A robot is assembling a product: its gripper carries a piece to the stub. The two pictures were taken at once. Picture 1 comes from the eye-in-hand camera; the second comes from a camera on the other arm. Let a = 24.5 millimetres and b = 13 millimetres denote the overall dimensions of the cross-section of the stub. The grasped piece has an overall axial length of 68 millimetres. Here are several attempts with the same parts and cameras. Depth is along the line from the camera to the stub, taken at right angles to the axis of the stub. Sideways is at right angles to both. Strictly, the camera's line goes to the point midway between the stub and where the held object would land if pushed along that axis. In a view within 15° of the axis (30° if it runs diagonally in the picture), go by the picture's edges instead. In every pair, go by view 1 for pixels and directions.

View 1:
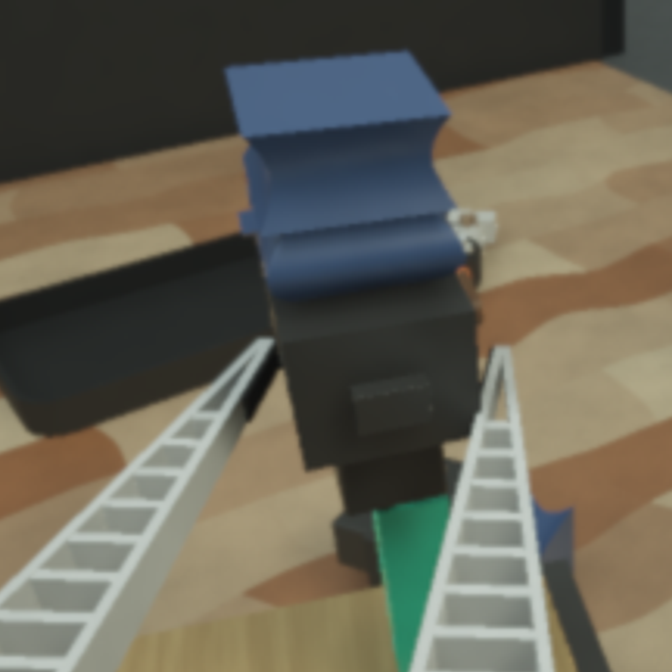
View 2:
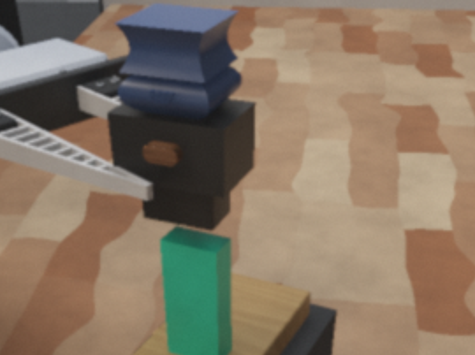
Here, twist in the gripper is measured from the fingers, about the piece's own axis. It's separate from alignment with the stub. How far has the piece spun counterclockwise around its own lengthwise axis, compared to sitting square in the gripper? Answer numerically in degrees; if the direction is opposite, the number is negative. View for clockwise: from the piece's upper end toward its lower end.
23

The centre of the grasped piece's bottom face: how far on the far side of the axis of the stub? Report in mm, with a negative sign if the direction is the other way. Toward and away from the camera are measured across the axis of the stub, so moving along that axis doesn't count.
-5.7

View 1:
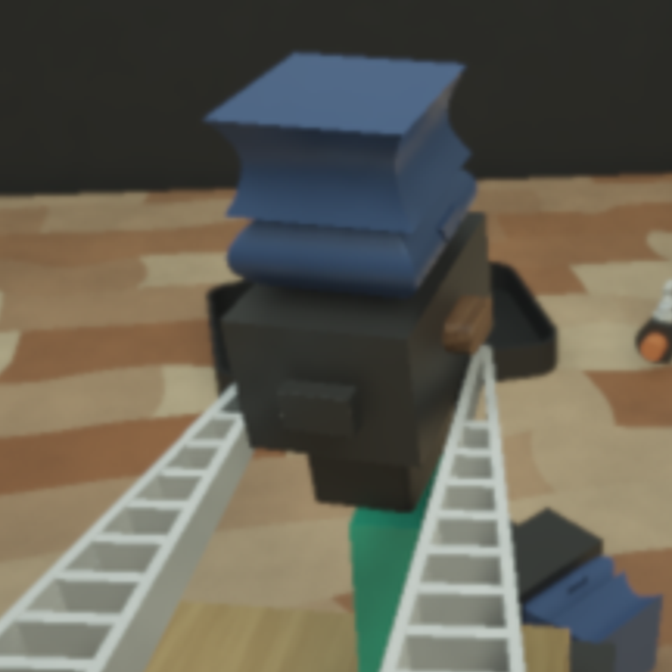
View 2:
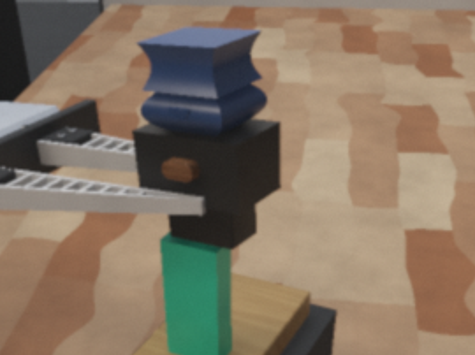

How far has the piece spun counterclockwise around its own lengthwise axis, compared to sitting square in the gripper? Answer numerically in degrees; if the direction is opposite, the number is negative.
-7

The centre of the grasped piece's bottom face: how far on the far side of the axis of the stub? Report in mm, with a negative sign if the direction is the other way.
6.7

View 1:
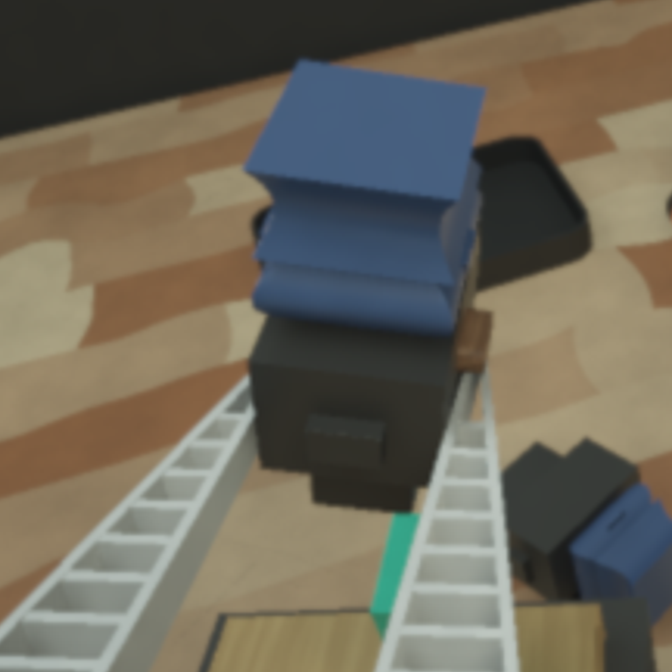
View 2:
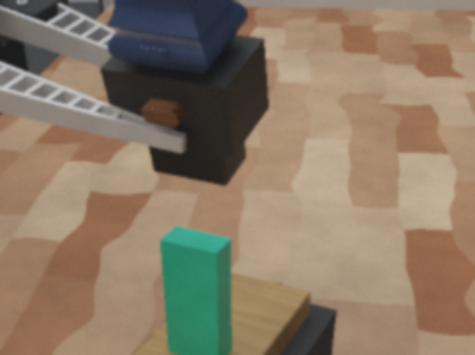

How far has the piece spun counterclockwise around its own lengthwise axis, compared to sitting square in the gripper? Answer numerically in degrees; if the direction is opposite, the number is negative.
1

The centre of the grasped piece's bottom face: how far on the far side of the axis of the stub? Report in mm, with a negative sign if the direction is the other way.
2.7

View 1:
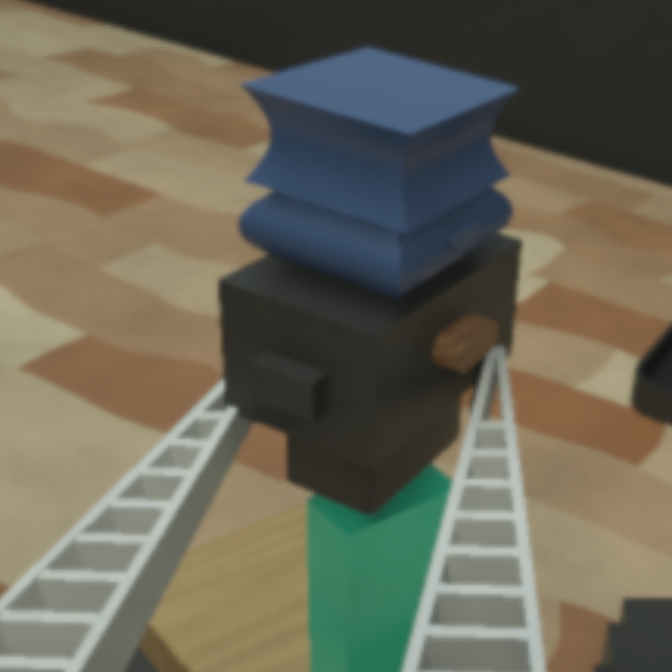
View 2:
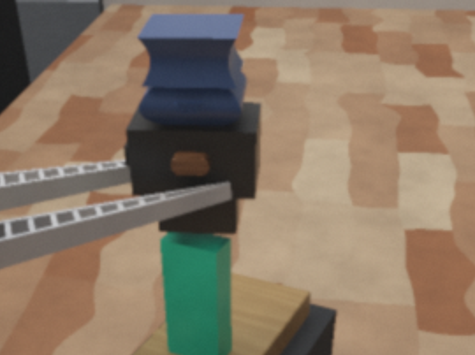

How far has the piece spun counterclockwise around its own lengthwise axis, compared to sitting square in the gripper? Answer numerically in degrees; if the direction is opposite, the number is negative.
-22

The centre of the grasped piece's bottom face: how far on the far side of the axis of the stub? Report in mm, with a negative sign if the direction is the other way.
2.9

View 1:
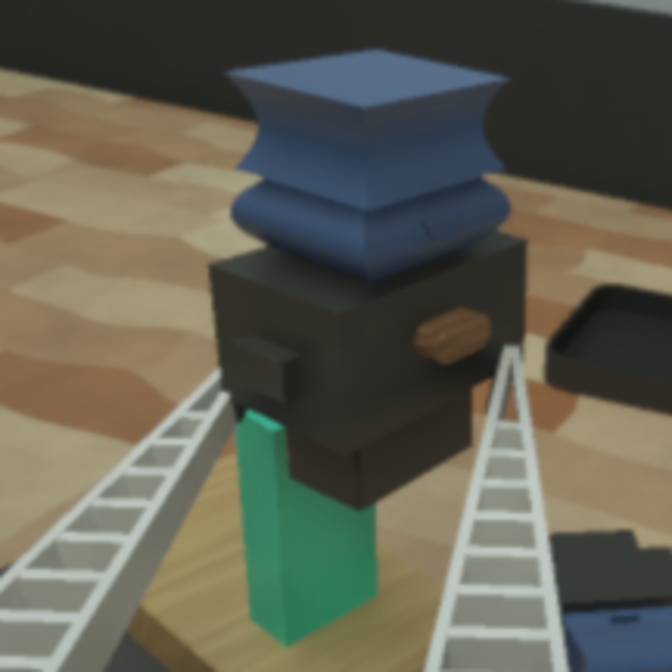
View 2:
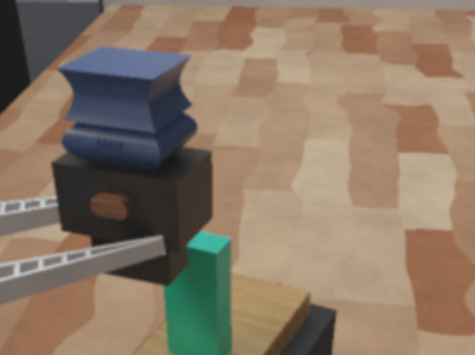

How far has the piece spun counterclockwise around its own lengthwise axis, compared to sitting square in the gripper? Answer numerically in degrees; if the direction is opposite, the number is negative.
-32

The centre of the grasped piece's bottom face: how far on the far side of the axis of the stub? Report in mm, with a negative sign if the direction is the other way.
-27.5
